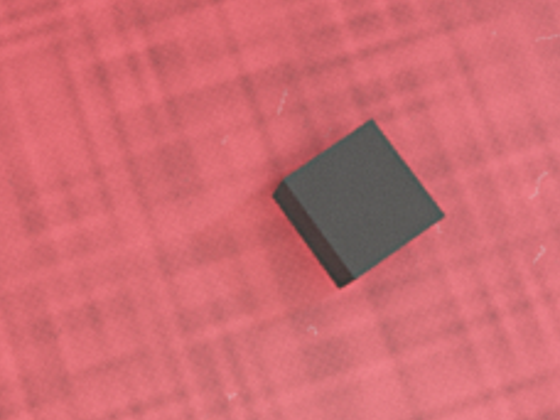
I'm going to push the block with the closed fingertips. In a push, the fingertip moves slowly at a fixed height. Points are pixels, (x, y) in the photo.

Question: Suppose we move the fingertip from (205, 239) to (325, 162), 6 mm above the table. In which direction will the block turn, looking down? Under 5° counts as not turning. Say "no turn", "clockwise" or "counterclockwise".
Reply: clockwise
